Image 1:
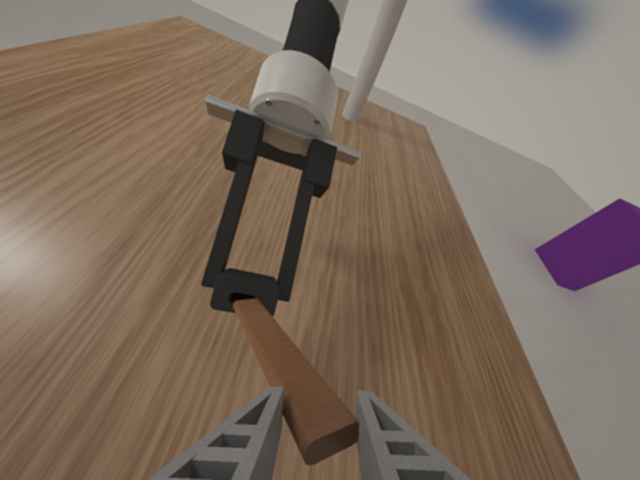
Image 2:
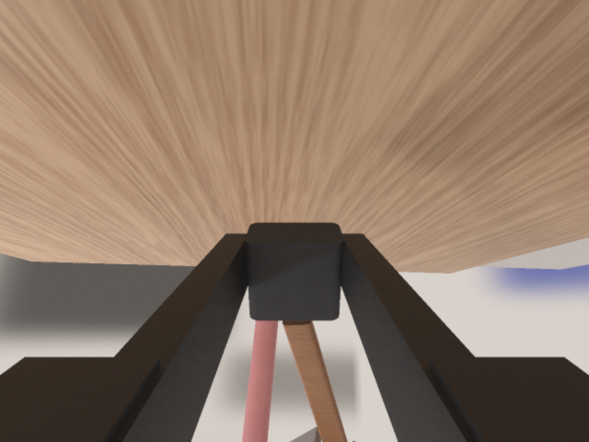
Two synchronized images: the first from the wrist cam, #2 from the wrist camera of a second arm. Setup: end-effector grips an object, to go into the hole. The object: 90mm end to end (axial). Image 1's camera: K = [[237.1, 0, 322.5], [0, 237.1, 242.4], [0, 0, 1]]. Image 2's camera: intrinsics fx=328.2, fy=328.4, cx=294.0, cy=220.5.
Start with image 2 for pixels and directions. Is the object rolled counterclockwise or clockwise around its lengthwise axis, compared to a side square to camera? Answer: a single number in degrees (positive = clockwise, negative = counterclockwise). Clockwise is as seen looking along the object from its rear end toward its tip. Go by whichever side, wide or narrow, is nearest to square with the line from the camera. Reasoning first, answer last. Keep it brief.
Across its tip, its midline runs from [282, 321] to [311, 320]
Square to the camera, that would run from [282, 326] to [311, 316]
So it's rolled about 24° counterclockwise
=> -24
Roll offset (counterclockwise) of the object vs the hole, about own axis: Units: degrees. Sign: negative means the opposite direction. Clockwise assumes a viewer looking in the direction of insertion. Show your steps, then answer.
Across its tip, its midline runs from [282, 321] to [311, 320]
Matched to the hole, that would run from [282, 324] to [312, 317]
So it's rolled about 14° counterclockwise
=> 14
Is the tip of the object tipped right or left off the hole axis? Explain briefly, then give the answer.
Tip at [297, 321]
50 mm back along its center line: [322, 401]
If it were straight, that would be at [296, 405]
The difference has a component of 25.6 px right
At about 2.05 px/mm, that's 25.6 / 2.05 = 12.5 mm
Its rear end leans asin(12.5 / 50) = 14° that way, so its tip points left
=> left
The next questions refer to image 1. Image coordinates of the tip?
[246, 304]
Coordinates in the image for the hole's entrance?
[243, 299]
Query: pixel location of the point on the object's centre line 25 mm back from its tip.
[257, 321]
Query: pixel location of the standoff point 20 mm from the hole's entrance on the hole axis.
[240, 309]
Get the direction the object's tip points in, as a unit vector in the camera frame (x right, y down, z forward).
[-0.48, -0.08, 0.88]
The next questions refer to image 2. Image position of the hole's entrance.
[291, 304]
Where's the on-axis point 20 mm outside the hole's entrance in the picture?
[291, 341]
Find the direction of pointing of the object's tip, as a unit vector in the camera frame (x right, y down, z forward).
[-0.25, -0.90, -0.37]
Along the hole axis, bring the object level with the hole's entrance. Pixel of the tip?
[297, 304]
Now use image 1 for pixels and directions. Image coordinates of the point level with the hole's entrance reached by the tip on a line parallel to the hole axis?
[247, 300]
